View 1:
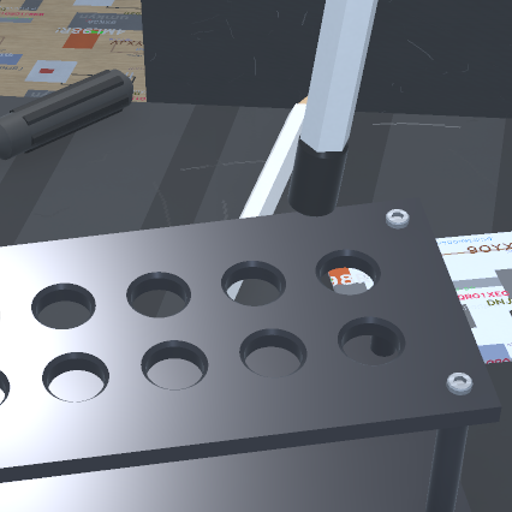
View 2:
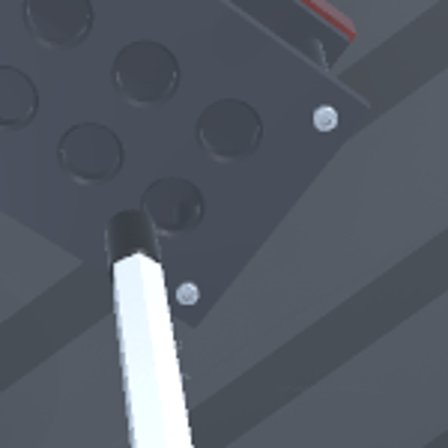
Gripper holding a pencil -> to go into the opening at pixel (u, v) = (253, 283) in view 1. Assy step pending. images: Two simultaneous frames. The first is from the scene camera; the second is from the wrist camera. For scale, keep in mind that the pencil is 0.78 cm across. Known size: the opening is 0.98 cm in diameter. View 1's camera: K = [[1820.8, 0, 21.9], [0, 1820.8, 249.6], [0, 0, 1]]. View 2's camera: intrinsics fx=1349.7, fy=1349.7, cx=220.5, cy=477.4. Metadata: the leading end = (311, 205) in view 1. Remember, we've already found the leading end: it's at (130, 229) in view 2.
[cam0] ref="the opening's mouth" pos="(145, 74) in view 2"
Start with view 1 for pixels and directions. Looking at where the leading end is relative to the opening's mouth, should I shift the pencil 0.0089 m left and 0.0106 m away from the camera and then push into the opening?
No. Swing the pencil's back end 6 degrees left and 2 degrees toward the camera, pivoting on its leading end. Then make that move, and guide it straight in.
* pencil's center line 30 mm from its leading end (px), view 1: (341, 53)
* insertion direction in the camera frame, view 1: [0.06, 0.72, 0.69]
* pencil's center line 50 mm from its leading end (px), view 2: (158, 424)
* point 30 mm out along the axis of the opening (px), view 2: (142, 146)
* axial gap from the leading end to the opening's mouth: 0.0291 m
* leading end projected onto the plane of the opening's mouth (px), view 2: (134, 154)
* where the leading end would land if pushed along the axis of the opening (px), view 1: (303, 329)
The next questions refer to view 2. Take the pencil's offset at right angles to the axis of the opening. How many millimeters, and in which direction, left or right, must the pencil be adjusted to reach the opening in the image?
1.1 mm, right
